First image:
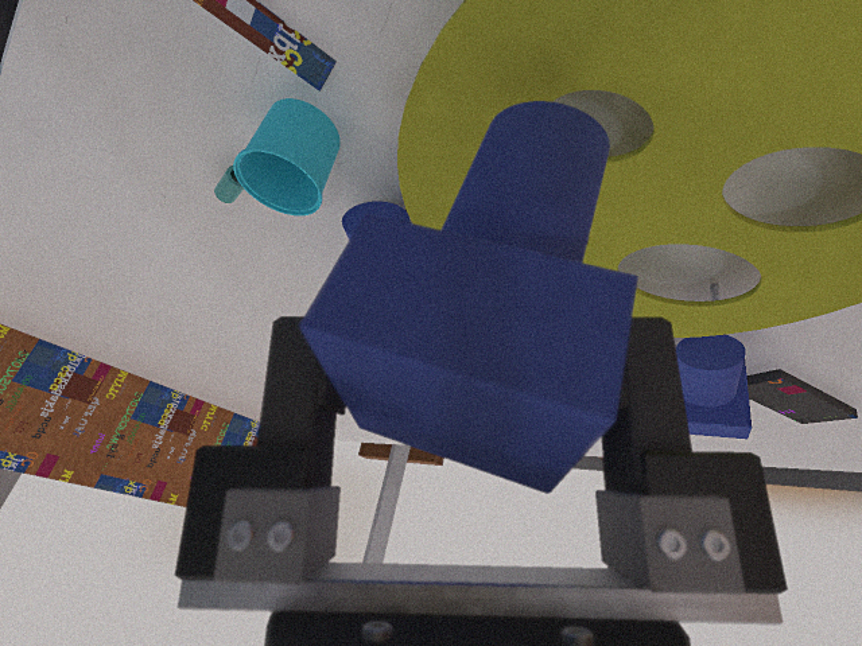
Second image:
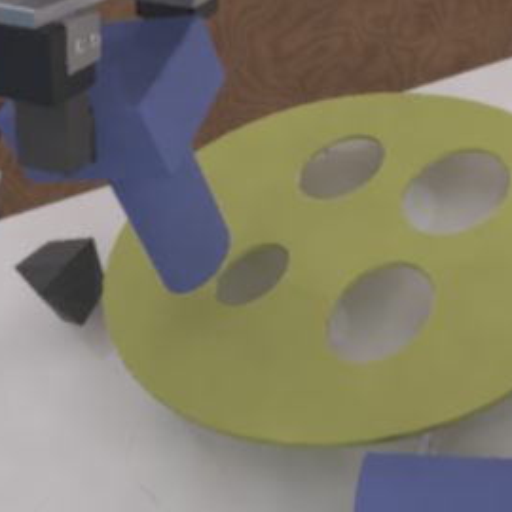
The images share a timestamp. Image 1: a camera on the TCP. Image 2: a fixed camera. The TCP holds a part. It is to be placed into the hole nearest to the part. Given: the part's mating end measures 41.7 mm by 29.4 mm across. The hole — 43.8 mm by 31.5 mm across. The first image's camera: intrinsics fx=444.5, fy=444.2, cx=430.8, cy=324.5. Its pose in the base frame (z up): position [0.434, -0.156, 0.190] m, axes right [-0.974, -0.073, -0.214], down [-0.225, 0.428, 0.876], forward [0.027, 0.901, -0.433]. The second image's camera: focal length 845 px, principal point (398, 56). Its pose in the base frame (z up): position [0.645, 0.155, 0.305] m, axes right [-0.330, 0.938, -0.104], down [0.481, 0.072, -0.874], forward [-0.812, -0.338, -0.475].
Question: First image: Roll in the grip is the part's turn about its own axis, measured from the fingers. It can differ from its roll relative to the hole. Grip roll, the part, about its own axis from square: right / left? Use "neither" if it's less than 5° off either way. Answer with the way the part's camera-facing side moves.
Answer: neither
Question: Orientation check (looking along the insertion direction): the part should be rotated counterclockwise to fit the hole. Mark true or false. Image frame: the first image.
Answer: False
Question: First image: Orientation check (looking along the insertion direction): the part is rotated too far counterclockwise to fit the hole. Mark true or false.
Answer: True
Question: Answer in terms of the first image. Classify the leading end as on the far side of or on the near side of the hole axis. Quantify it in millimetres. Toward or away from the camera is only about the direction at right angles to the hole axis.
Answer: 16 mm to the near side
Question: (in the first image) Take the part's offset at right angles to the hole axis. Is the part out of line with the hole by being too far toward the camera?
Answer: Yes
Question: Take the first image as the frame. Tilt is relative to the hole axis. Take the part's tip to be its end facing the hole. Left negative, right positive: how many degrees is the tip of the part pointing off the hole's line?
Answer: 7°
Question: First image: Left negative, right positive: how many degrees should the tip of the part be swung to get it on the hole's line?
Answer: -7°
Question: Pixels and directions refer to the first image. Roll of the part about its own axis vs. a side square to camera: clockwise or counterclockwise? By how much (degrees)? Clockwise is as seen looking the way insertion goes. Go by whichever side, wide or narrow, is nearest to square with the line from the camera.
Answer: 7° counterclockwise
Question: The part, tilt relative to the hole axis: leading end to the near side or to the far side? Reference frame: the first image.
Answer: far side
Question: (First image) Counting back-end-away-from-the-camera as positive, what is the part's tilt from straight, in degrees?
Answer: -5 degrees
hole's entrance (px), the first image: (596, 128)
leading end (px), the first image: (546, 142)
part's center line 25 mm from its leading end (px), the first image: (529, 191)
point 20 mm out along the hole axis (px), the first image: (593, 165)
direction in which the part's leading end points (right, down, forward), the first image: [0.34, -0.81, 0.47]
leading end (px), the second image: (196, 255)
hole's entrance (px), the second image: (252, 272)
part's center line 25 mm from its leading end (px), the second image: (177, 216)
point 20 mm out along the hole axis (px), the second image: (243, 240)
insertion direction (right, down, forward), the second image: [0.10, 0.87, 0.48]
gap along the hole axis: 27 mm
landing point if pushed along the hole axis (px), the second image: (209, 300)
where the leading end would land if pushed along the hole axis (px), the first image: (553, 92)
